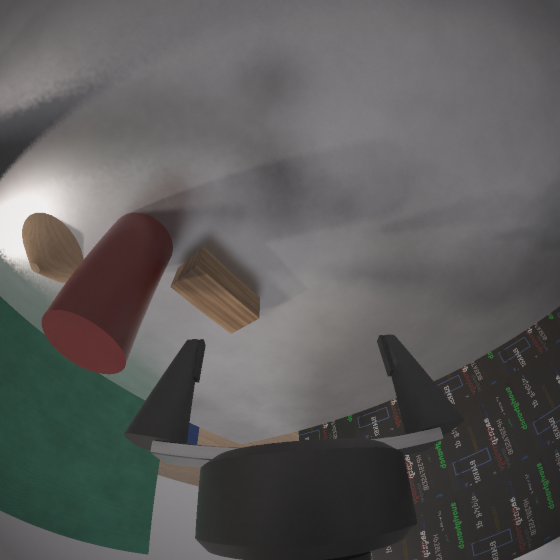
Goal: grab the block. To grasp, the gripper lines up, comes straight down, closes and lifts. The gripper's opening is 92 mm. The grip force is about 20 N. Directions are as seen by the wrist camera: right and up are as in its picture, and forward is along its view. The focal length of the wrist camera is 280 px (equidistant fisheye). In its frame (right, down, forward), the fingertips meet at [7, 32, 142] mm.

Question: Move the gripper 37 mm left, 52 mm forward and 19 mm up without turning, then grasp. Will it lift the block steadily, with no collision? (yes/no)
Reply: yes

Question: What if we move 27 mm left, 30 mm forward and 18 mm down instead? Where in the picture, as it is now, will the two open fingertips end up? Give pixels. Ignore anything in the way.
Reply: [178, 357] and [319, 357]

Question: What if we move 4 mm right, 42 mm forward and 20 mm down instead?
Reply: [227, 357] and [361, 353]

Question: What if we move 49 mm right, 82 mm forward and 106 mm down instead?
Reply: [290, 436] and [388, 426]

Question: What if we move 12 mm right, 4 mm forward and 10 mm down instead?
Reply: [230, 358] and [394, 352]

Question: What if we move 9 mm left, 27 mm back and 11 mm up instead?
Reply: [169, 329] and [380, 326]

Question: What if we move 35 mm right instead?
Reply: [271, 343] and [432, 334]

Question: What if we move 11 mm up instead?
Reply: [204, 321] and [378, 317]

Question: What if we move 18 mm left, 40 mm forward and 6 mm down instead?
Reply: [195, 337] and [332, 336]
